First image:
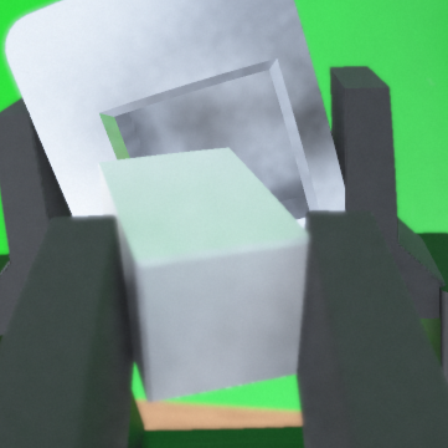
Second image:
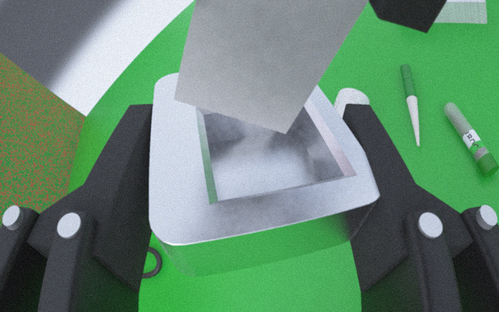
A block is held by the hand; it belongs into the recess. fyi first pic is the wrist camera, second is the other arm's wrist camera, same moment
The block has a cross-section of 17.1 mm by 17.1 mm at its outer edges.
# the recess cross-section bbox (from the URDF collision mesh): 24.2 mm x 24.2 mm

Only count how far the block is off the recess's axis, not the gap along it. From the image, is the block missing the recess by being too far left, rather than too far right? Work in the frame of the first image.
Yes

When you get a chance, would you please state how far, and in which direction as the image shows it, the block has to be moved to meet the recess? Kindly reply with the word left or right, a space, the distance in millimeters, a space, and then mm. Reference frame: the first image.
right 5 mm

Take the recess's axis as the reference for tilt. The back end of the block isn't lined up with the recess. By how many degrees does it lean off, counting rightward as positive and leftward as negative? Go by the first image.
+19°

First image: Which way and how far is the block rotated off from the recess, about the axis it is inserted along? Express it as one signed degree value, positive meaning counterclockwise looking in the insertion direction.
-17°

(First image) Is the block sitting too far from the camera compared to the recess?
Yes

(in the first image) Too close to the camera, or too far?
Too far.

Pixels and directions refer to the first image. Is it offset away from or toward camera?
Away
